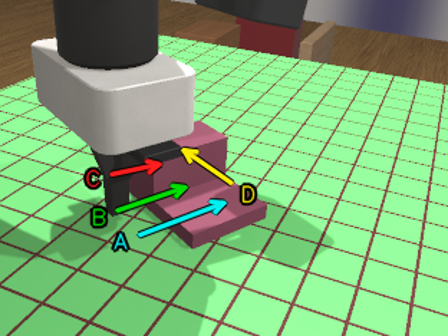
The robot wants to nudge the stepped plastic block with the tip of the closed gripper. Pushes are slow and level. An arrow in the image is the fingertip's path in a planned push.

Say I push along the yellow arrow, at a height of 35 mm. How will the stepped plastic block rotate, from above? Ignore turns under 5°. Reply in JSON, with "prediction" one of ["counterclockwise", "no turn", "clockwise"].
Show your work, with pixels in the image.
The push goes from (231, 182) to (184, 150).
In the image, it goes mostly left.
The center of mass is at (185, 175). Projected to the push's height, it's at (186, 151).
The push's line passes through the center of mass.
Pushing left, through the center of mass, slides it with almost no turn.
Answer: {"prediction": "no turn"}
